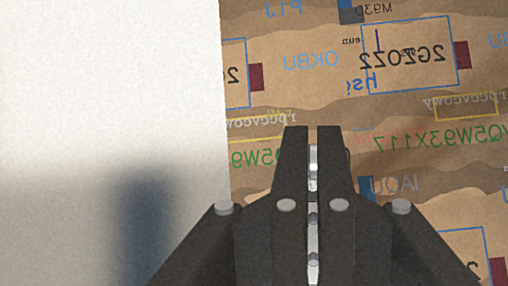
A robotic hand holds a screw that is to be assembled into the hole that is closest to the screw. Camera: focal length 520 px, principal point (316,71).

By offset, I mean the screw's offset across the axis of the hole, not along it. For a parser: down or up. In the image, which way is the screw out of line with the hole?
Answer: up
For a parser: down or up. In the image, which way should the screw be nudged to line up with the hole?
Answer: down
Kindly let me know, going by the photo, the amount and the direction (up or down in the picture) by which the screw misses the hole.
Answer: Up, 4.3 mm
